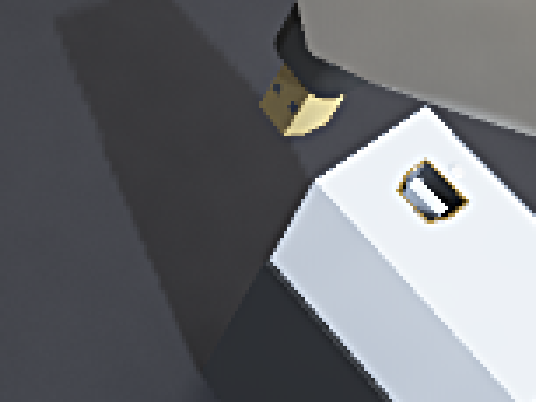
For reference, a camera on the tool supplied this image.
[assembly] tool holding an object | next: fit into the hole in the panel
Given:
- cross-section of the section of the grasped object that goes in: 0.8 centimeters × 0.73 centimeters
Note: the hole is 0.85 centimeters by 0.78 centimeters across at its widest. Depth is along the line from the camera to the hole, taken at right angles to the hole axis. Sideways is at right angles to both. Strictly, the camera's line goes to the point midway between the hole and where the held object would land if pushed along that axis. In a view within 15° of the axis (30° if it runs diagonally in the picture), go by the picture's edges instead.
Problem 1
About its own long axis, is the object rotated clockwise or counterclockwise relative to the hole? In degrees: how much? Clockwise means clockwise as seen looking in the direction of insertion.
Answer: clockwise, 3°
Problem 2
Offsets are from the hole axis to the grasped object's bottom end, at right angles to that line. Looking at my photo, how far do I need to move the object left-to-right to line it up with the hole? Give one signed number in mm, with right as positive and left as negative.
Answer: +23 mm
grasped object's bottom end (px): (290, 111)
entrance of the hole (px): (430, 193)
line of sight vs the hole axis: 41°
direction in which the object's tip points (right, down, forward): [-0.41, 0.63, 0.66]
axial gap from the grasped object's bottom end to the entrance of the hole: 7 mm
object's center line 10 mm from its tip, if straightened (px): (312, 67)
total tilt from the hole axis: 3°
